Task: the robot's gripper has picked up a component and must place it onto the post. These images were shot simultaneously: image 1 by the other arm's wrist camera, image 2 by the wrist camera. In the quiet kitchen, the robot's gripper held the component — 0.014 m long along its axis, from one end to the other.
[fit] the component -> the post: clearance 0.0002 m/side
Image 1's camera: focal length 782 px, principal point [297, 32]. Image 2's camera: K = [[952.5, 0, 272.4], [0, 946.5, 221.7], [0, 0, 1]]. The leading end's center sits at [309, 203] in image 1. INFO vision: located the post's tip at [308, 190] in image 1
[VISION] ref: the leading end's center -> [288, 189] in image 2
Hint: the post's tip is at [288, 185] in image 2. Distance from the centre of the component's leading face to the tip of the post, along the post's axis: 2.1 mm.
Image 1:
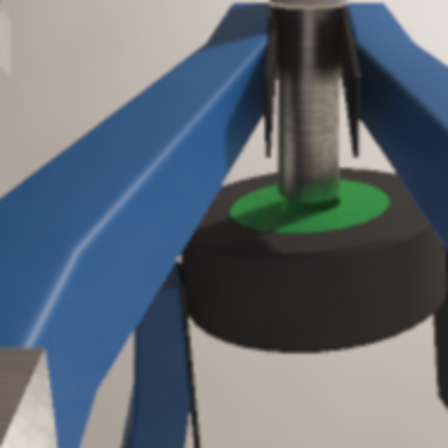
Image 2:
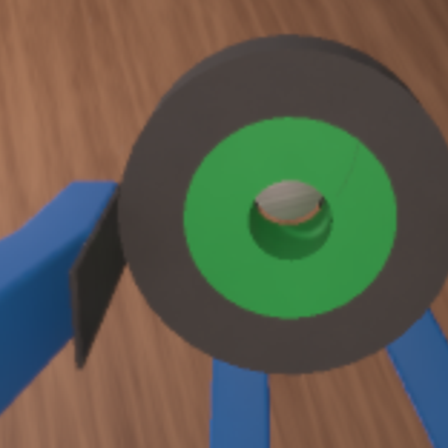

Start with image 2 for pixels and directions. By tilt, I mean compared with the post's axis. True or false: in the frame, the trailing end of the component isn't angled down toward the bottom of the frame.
False
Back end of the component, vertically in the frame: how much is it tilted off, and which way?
5°, down
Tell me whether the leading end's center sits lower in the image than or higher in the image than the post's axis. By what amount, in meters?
lower, 0.0001 m
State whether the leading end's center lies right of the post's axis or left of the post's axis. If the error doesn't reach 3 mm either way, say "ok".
ok
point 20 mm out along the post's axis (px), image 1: [308, 307]
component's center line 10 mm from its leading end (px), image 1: [313, 263]
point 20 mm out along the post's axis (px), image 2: [301, 219]
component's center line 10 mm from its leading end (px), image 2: [289, 211]
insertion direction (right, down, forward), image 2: [-0.06, -0.24, 0.97]
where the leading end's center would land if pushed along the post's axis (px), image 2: [287, 185]
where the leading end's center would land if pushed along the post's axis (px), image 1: [309, 190]
